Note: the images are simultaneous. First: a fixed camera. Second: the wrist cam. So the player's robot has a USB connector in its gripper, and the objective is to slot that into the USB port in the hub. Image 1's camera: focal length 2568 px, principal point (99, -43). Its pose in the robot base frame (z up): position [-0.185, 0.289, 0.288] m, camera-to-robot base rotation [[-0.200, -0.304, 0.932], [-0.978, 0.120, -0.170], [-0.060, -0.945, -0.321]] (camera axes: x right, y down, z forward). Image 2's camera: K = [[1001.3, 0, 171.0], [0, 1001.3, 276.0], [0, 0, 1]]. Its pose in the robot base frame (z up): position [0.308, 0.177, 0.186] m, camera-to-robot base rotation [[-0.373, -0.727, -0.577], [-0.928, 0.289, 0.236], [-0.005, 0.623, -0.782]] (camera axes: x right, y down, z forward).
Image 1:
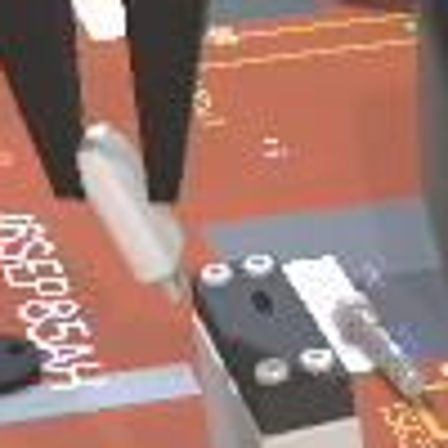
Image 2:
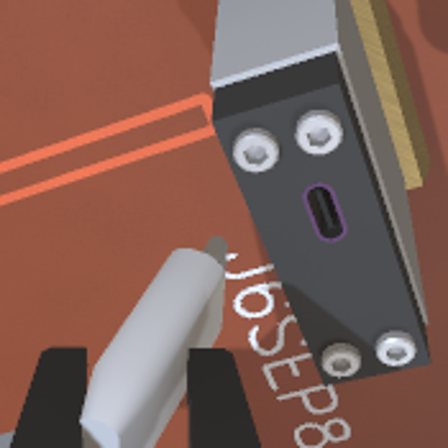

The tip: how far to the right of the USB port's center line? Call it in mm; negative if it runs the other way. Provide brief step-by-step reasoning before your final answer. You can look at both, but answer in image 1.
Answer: Tip at (180, 291), USB port at (262, 302)
Gap along the axis ≈ 5.3 mm
Pushed straight in, it lands at (184, 317)
Its miss has a component of 79.5 px to the left
Scale that way ≈ 5.45 px/mm
Offset = 79.5 / 5.45 = 14.6 mm
Final answer: -14.6
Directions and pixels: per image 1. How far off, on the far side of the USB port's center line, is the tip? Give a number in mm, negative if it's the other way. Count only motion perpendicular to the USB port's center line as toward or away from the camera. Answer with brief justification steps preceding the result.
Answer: Image 1: tip at (180, 291), USB port at (262, 302)
Image 2: tip at (218, 258), USB port at (325, 213)
Let g be the gap along the axis, d the offset away from image 1's camera, and s the offset to the right in image 1
s ≈ -14.6 mm
In image 1 it looks 3.8 mm out along the axis: 0.89 g + 0.46 d + 0.01 s = 3.8
In image 2 it looks 5.1 mm out along the axis: 0.6 g - 0.8 d - 0.05 s = 5.1
Solving: g = 5.2 mm, d = -1.5 mm
Final answer: -1.5
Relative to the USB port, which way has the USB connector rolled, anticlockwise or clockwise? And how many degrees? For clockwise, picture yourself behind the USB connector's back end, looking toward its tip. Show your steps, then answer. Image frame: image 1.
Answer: Across its tip, its midline runs from (174, 293) to (186, 289)
Matched to the USB port, that would run from (174, 295) to (186, 288)
So it's rolled about 24° clockwise
Final answer: 24° clockwise
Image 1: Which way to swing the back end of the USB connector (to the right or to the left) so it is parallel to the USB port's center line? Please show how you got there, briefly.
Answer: Tip at (180, 291)
30 mm back along its center line: (102, 158)
If it were straight, that would be at (158, 142)
The difference has a component of 57.4 px to the left
At about 5.59 px/mm, that's 57.4 / 5.59 = 10.3 mm
Its back end leans asin(10.3 / 30) = 20° that way, so its tip points to the right
Final answer: right
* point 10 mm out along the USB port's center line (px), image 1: (255, 253)
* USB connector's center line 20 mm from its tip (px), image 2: (154, 359)
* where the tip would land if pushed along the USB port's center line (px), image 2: (220, 234)
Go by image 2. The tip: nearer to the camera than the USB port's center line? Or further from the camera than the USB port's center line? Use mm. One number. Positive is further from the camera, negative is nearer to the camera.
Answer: +3.7
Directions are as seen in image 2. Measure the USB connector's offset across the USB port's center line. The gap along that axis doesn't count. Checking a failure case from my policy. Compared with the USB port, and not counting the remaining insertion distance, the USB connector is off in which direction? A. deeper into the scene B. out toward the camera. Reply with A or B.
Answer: A
